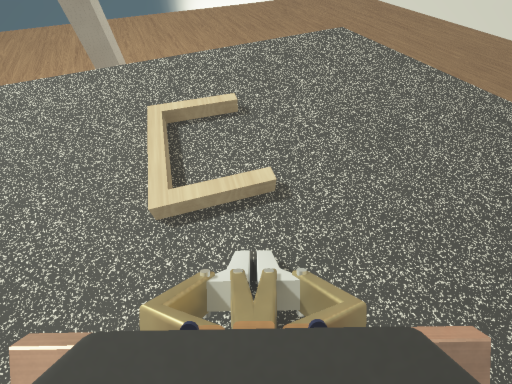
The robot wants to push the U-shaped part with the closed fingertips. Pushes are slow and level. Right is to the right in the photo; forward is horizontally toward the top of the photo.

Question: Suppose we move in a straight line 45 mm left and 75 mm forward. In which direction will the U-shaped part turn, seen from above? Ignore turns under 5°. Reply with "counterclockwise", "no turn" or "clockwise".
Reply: no turn

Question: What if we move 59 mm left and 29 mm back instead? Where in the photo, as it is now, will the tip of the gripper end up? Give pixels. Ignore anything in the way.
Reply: (148, 311)

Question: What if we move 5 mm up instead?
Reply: (253, 258)
